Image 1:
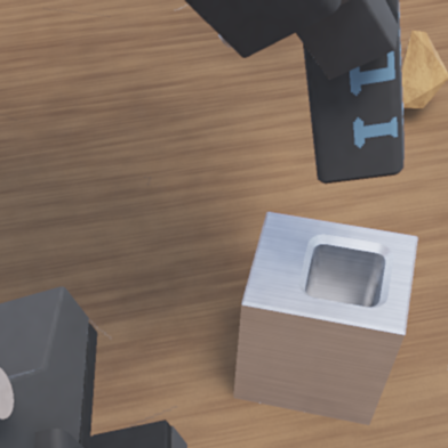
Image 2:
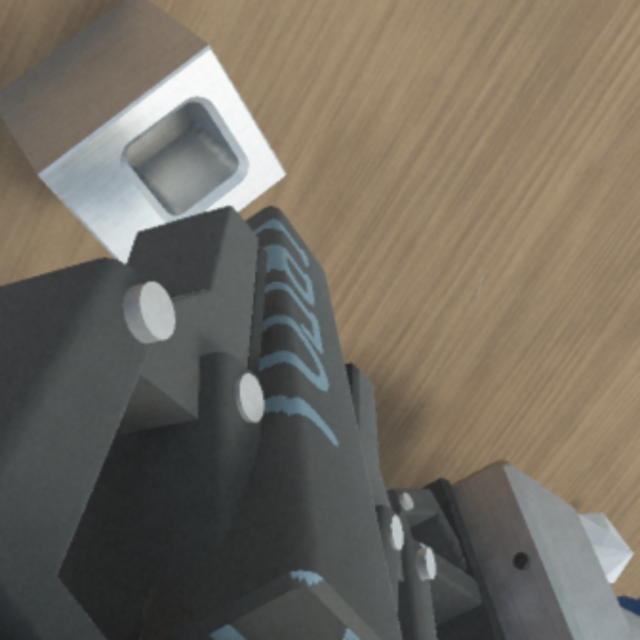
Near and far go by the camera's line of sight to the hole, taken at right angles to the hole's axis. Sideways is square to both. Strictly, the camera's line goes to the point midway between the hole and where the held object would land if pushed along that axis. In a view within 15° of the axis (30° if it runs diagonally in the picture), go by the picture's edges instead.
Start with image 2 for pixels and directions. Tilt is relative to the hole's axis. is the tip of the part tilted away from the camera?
yes
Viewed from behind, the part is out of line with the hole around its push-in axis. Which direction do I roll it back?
Clockwise
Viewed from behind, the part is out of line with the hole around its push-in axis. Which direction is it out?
Counterclockwise
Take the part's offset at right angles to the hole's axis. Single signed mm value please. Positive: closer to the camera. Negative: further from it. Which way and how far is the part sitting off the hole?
-3.3
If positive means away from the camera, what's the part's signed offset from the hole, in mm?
+3.3 mm
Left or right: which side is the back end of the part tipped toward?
Left
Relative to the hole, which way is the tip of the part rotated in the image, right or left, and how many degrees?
Right, 14 degrees
